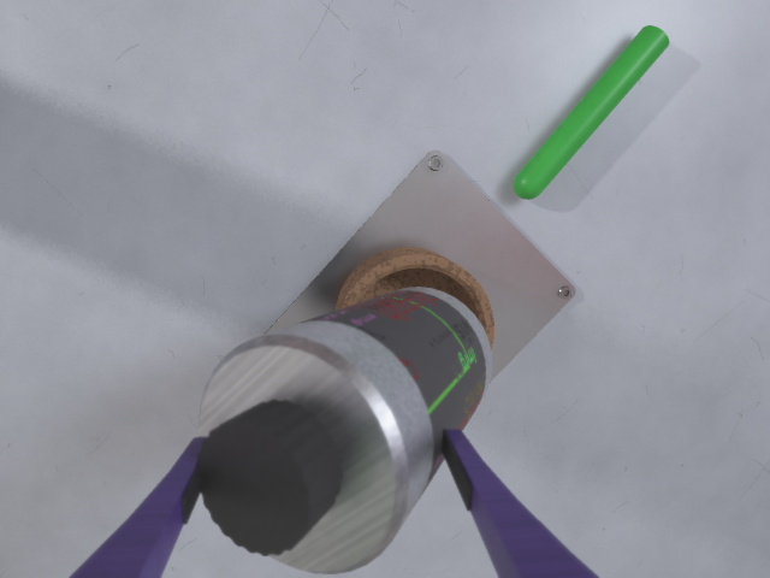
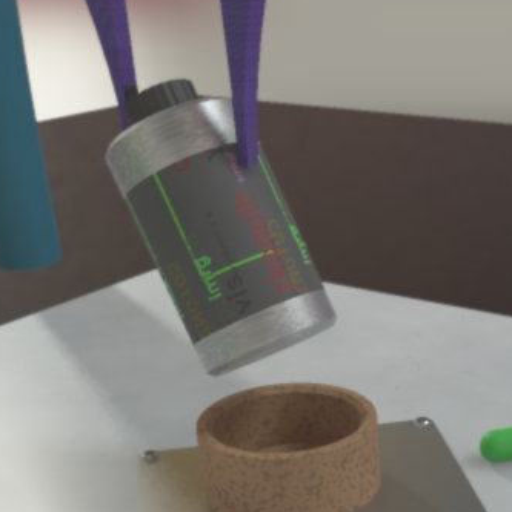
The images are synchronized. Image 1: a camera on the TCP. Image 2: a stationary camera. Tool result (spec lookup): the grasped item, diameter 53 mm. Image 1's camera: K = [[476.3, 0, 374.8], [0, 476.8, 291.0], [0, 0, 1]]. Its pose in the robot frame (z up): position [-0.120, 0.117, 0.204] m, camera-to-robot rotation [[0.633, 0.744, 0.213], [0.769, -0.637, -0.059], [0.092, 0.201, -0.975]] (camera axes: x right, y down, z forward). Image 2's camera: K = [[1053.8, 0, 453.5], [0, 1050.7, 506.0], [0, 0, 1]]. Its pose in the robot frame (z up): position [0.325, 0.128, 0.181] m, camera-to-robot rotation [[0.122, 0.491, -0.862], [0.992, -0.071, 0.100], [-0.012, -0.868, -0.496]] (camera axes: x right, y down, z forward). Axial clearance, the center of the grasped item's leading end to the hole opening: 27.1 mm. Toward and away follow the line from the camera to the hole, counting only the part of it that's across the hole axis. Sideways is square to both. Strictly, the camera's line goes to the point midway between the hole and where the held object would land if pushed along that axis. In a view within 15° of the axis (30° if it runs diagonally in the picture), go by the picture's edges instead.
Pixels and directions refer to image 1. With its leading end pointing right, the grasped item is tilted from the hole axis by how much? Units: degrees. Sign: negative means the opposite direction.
+24

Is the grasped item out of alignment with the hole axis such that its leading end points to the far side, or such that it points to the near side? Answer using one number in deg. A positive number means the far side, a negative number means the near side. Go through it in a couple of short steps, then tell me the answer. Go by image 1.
Leading end at (422, 356)
50 mm back along its center line: (364, 400)
If it were straight, that would be at (456, 417)
The difference has a component of 49.5 px to the near side
At about 3.33 px/mm, that's 49.5 / 3.33 = 14.9 mm
Its rear end leans asin(14.9 / 50) = 17° that way, so its leading end points to the far side
Answer: +17
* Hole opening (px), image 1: (416, 334)
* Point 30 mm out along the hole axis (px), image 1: (430, 358)
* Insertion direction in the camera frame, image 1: [-0.09, -0.20, 0.98]
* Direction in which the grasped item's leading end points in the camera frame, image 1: [0.41, -0.13, 0.90]
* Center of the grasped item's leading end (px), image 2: (274, 350)
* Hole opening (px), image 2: (287, 417)
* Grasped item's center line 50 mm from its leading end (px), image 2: (217, 224)
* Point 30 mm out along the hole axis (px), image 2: (279, 344)
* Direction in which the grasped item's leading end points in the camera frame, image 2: [0.40, 0.90, 0.16]
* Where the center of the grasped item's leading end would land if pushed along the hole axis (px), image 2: (281, 416)
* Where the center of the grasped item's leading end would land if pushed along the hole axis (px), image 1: (410, 335)

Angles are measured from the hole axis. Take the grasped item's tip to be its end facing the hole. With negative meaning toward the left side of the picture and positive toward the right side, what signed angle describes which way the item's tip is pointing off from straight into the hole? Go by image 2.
+19°

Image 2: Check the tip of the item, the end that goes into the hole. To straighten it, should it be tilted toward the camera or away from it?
Away from it

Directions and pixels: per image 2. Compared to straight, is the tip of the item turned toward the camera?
Yes
